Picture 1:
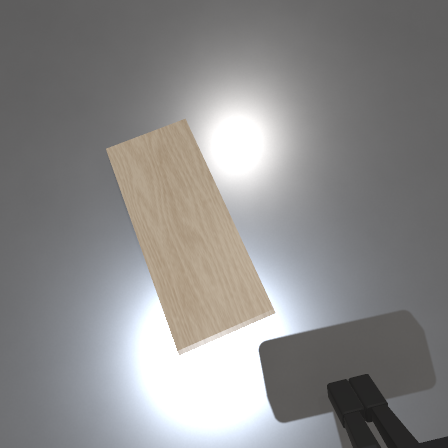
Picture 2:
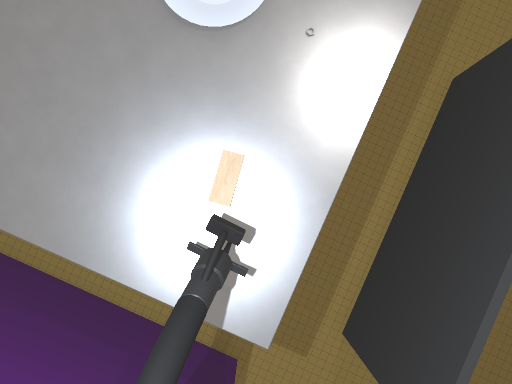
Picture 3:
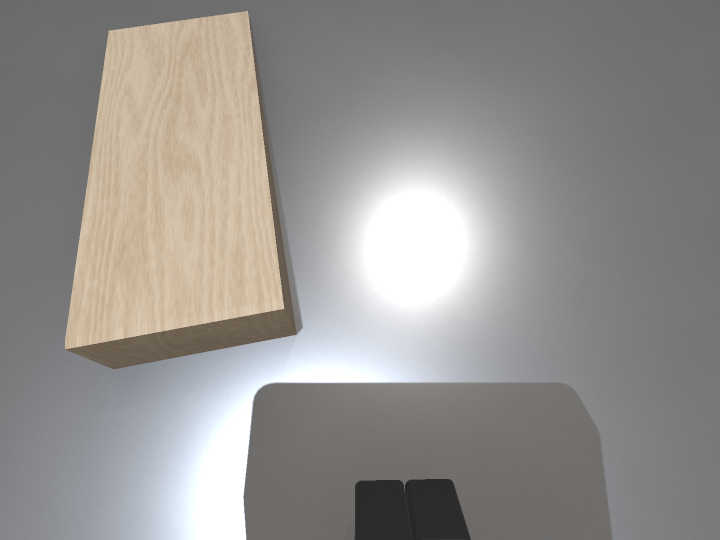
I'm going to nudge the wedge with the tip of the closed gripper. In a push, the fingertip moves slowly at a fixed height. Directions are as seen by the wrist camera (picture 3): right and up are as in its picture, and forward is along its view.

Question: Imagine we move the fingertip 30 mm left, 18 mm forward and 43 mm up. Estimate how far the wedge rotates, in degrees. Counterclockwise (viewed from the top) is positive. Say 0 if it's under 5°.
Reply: 0
